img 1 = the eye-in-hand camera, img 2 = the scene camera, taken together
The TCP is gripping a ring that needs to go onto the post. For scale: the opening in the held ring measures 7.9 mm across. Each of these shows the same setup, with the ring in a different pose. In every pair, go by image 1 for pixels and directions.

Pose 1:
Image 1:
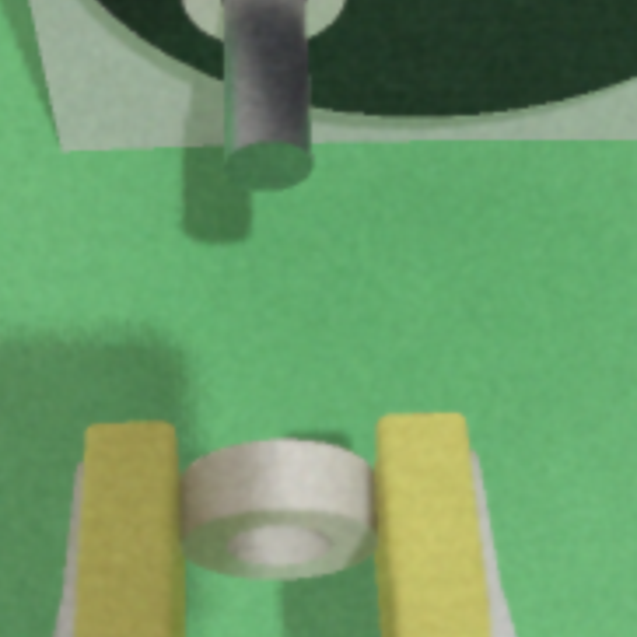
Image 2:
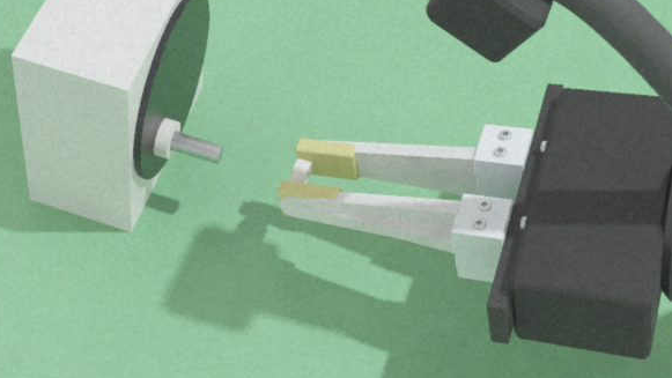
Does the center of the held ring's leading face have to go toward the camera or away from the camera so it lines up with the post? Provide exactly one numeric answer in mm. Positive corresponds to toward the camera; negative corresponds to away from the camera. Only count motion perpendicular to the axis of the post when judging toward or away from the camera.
0.0

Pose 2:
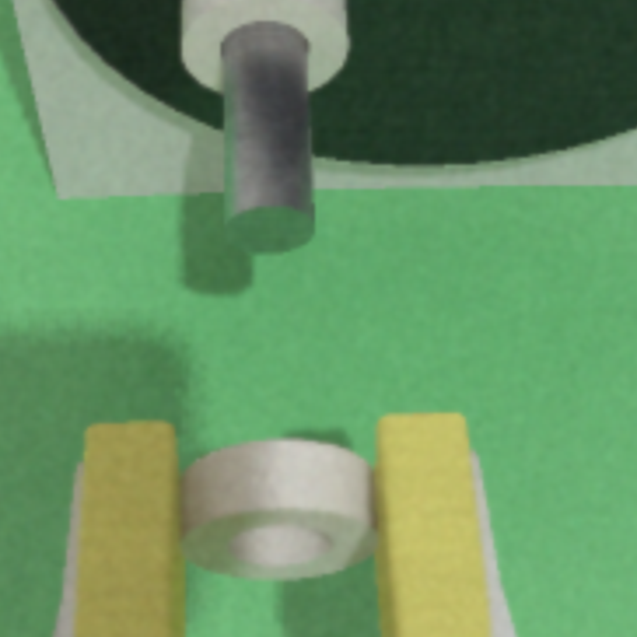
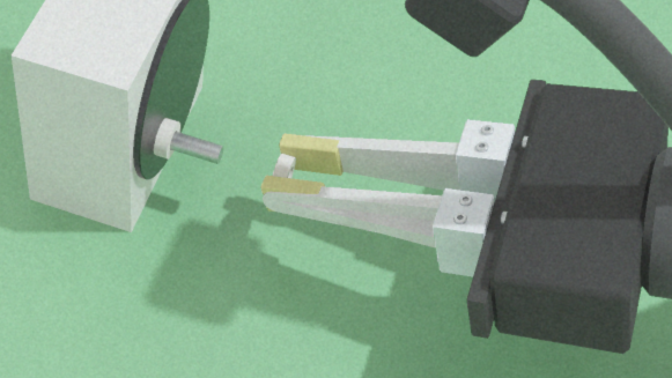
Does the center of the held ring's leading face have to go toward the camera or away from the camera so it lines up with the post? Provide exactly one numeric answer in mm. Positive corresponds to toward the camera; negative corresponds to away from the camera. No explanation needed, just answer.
0.1

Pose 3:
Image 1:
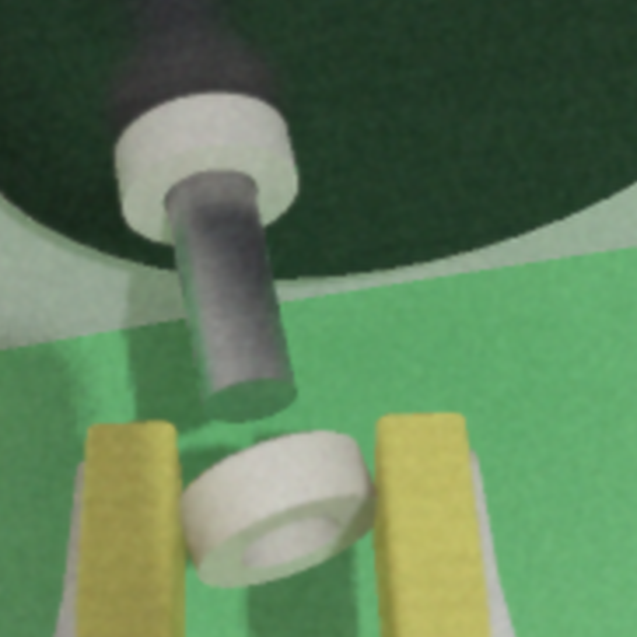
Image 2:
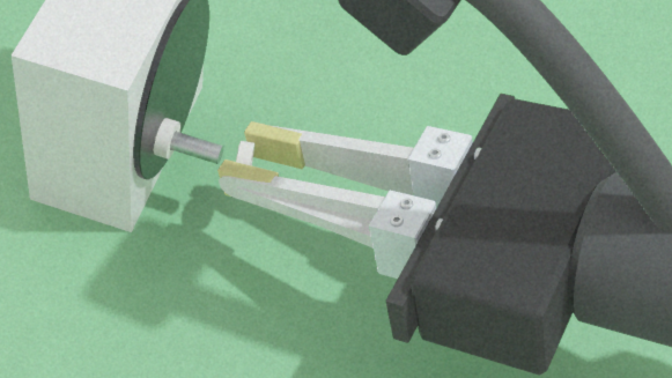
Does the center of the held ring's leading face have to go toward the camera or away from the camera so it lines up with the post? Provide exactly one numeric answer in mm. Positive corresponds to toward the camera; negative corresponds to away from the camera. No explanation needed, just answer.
0.0
